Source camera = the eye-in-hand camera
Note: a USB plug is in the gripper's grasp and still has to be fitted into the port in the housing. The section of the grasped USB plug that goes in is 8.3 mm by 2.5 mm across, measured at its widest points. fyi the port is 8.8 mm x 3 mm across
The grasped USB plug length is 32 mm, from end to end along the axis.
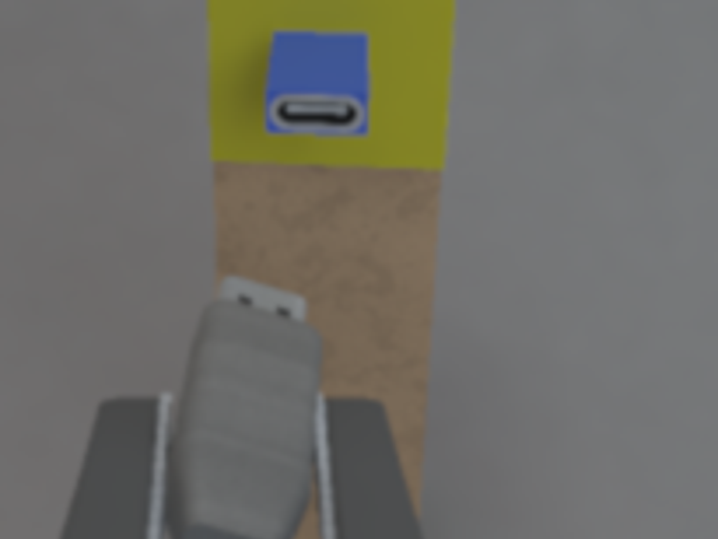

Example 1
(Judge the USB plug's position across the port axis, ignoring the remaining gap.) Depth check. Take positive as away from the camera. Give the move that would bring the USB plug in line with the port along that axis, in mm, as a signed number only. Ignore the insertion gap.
-2.2

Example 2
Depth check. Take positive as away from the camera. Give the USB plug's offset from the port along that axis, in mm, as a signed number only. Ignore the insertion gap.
+2.2

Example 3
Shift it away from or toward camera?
Toward

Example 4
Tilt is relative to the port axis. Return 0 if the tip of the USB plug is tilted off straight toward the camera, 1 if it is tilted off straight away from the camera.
1

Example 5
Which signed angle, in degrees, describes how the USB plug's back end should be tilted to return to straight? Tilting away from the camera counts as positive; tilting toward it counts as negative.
+2°

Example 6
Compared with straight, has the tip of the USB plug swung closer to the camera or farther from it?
farther

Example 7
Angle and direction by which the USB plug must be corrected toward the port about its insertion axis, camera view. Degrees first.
17° counterclockwise

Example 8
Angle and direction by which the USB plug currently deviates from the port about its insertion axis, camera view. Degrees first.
17° clockwise

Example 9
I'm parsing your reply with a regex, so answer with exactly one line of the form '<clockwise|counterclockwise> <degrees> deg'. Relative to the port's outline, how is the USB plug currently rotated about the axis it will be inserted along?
clockwise 17 deg

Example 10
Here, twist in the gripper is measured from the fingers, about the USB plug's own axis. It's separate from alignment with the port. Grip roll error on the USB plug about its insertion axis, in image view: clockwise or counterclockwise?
clockwise

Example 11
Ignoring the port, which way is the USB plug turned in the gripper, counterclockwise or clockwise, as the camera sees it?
It's turned clockwise in the gripper.

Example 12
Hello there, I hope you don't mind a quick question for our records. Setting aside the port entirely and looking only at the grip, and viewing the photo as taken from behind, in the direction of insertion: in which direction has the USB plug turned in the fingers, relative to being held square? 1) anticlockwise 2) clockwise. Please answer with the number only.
2

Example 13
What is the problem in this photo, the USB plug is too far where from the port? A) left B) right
A

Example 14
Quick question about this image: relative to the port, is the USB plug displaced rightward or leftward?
It's displaced leftward.
